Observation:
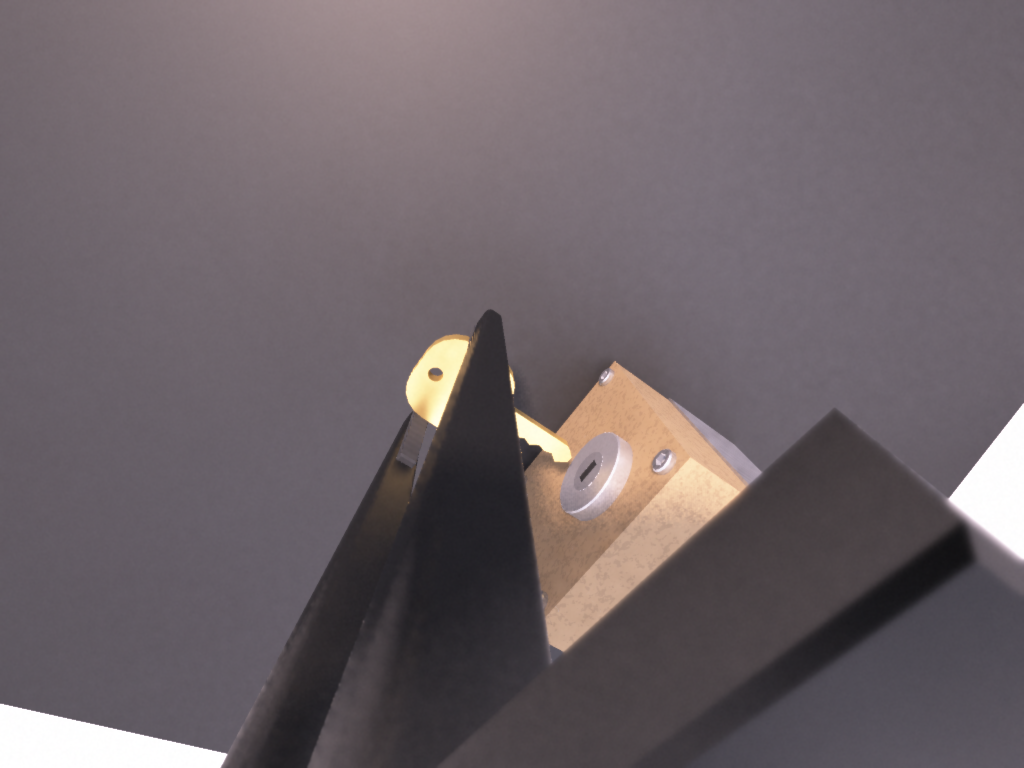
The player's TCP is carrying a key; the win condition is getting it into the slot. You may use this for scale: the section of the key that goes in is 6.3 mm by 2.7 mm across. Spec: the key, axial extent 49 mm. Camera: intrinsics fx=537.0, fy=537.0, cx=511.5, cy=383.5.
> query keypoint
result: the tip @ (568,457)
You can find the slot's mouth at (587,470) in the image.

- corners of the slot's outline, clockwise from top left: (594,459), (596,464), (581,482), (579,476)
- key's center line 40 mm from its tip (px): (449,380)
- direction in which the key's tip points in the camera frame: [0.81, 0.54, 0.25]
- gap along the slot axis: 6.4 mm
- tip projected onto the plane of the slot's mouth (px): (586,468)
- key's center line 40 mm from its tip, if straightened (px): (449,380)
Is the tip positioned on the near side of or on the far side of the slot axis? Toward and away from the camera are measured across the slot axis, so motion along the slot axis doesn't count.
far side
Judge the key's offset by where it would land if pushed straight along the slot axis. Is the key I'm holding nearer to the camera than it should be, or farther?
It's farther than it should be.
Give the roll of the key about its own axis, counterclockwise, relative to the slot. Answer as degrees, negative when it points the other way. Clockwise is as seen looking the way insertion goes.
-5.8
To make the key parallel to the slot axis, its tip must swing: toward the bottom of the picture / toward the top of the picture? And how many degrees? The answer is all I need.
0.0°
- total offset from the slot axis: 1.5 mm
